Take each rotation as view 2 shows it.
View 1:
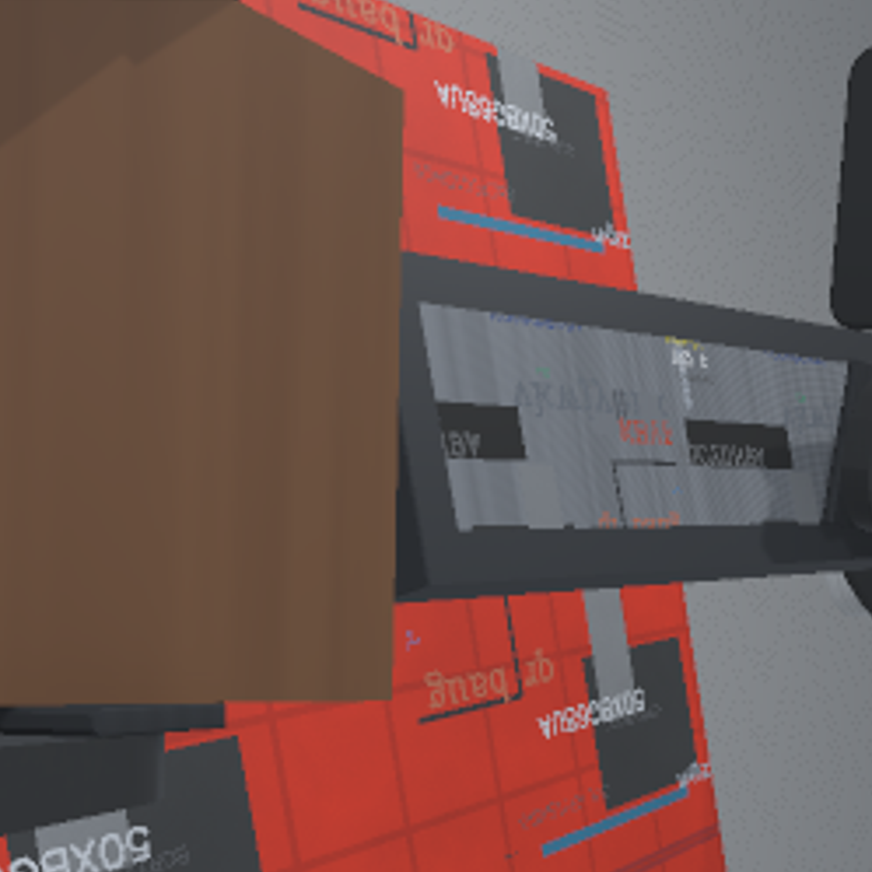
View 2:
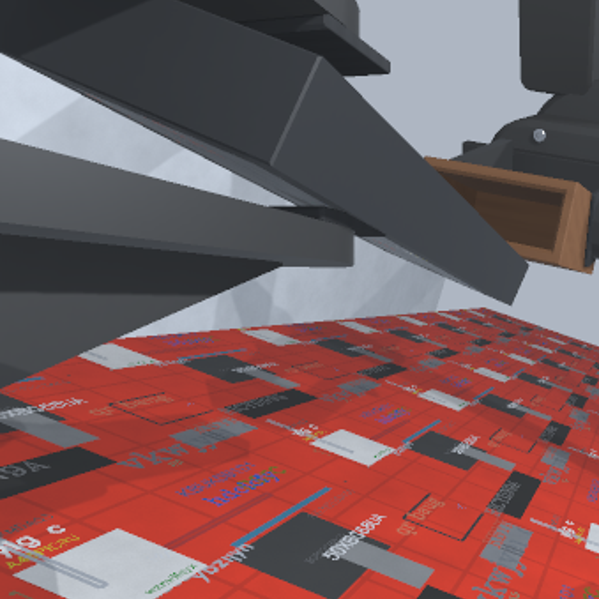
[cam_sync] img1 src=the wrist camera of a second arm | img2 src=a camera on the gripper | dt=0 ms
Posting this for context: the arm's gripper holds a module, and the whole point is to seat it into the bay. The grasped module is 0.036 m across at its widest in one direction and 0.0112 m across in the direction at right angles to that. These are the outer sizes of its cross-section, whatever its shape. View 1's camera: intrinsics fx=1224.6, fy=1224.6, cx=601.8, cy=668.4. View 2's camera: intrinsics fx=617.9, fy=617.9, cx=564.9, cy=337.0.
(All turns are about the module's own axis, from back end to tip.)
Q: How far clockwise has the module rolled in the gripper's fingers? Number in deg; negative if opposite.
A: +21
